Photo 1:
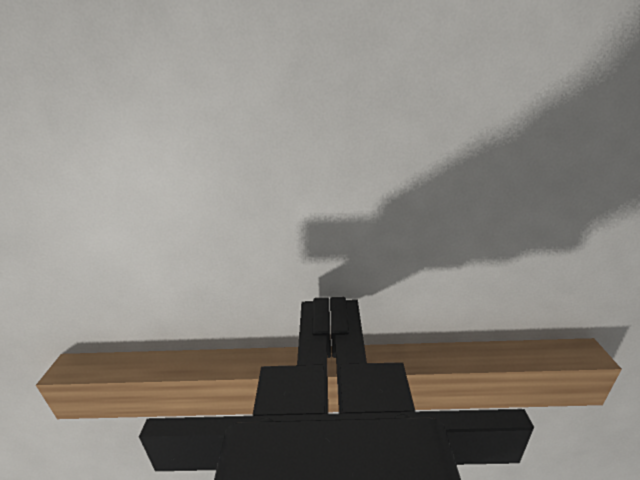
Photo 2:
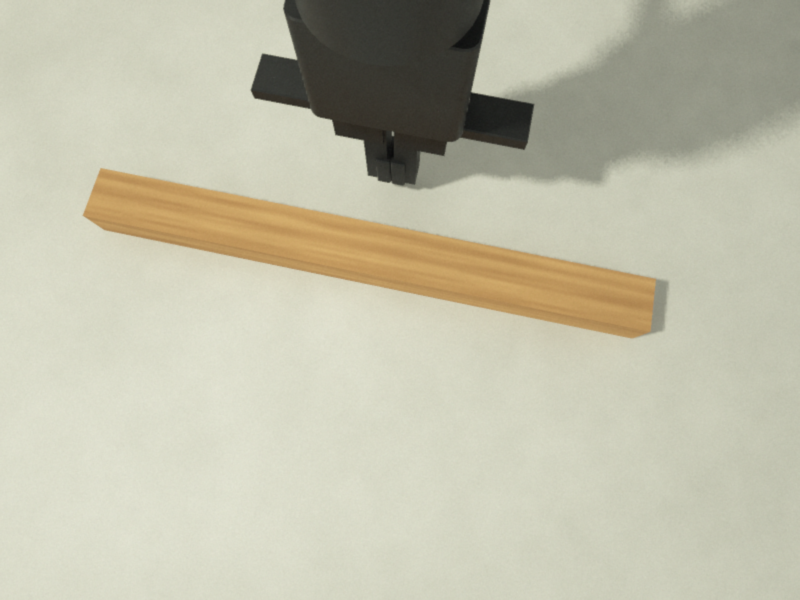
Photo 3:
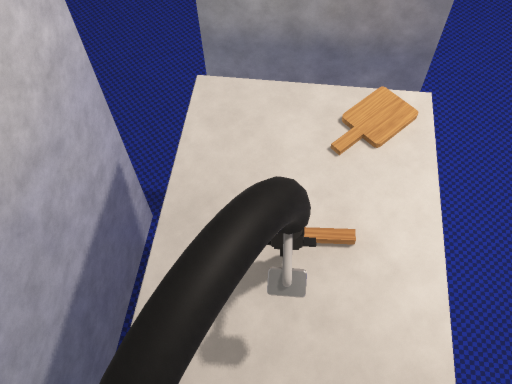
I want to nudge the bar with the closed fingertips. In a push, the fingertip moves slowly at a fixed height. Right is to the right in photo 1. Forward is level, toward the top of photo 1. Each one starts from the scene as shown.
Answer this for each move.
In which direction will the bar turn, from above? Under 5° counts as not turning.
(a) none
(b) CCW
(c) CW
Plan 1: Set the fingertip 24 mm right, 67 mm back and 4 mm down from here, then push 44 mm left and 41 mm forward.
a
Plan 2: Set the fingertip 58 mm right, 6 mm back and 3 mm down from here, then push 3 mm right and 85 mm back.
c
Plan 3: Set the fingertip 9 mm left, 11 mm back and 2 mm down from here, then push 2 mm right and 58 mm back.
b
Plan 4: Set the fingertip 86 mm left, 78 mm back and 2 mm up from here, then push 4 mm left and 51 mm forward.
c
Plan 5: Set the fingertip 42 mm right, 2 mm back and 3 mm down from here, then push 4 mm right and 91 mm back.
c
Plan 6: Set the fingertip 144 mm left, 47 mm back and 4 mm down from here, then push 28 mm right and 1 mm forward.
a
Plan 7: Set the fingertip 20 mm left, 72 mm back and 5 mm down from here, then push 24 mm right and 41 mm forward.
a
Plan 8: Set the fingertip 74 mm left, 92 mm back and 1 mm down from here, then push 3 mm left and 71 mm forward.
c
